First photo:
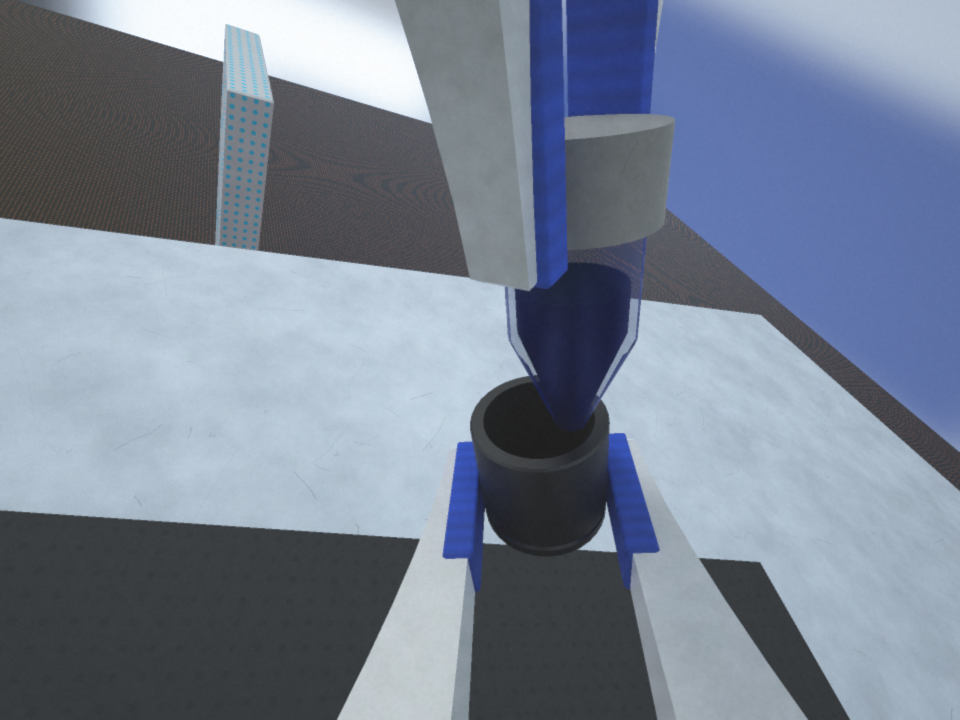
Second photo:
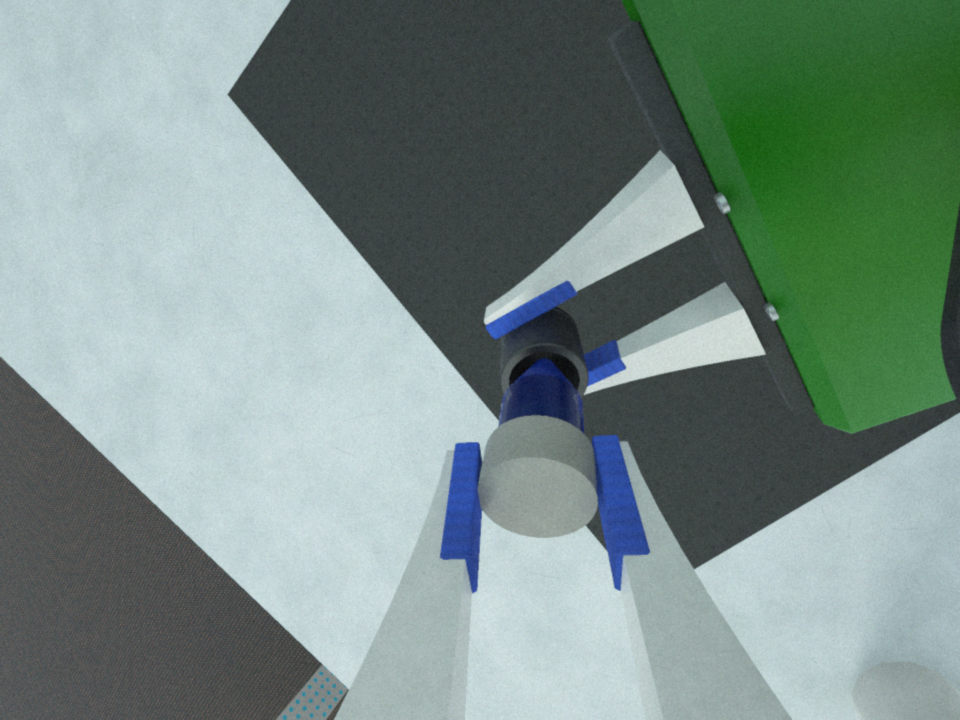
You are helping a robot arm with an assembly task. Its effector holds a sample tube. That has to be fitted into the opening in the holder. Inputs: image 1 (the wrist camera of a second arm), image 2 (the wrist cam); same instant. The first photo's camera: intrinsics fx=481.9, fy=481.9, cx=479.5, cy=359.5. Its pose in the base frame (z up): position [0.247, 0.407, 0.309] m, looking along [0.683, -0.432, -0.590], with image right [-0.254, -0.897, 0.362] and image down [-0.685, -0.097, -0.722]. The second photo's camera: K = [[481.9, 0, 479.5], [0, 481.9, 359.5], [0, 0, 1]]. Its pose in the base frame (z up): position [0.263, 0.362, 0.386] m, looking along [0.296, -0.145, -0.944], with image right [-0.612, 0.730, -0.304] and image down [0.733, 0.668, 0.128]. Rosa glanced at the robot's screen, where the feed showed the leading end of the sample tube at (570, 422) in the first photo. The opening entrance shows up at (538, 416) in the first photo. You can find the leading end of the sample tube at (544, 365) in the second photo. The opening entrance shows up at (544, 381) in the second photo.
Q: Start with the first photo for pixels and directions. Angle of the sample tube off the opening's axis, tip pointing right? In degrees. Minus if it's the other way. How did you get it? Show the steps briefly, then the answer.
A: Tip at (570, 422)
30 mm back along its center line: (572, 251)
If it were straight, that would be at (567, 259)
The difference has a component of 6.1 px right
At about 7.5 px/mm, that's 6.1 / 7.5 = 0.8 mm
Its tail end leans asin(0.8 / 30) = 2° that way, so its tip points left
=> -2
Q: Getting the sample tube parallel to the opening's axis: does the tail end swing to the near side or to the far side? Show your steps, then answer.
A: Tip at (570, 422)
30 mm back along its center line: (572, 251)
If it were straight, that would be at (567, 259)
The difference has a component of 8.9 px to the far side
At about 3.17 px/mm, that's 8.9 / 3.17 = 2.8 mm
Its tail end leans asin(2.8 / 30) = 5° that way, so its tip points to the near side
=> Near side
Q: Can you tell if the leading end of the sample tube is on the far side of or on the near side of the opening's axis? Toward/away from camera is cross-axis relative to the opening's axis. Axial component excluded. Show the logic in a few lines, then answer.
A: The first photo: tip at (570, 422), opening at (538, 416)
The second photo: tip at (544, 365), opening at (544, 381)
Let g be the gap along the axis, d the offset away from the first photo's camera, and s the offset to the right in the first photo
s ≈ 5.6 mm
In the first photo it looks -1.2 mm out along the axis: 0.73 g + 0.69 d - 0.03 s = -1.2
In the second photo it looks 0.5 mm across the axis (right is positive): -0.91 d - 0.41 s = 0.5
Solving: g = 1.5 mm, d = -3.1 mm
=> Near side
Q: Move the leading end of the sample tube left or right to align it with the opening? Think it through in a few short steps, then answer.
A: Tip at (570, 422), opening at (538, 416)
Gap along the axis ≈ 1.5 mm
Pushed straight in, it lands at (570, 428)
Its miss has a component of 32.0 px right
Scale that way ≈ 5.77 px/mm
Offset = 32.0 / 5.77 = 5.5 mm
=> Left
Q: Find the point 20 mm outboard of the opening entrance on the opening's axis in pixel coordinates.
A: (531, 322)
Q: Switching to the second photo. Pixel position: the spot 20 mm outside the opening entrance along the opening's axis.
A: (549, 429)
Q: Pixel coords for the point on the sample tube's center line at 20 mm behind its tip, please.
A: (541, 413)
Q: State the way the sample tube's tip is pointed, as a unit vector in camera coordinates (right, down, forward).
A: [0.14, -0.56, 0.82]
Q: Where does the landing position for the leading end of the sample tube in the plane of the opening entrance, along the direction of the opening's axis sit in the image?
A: (544, 362)
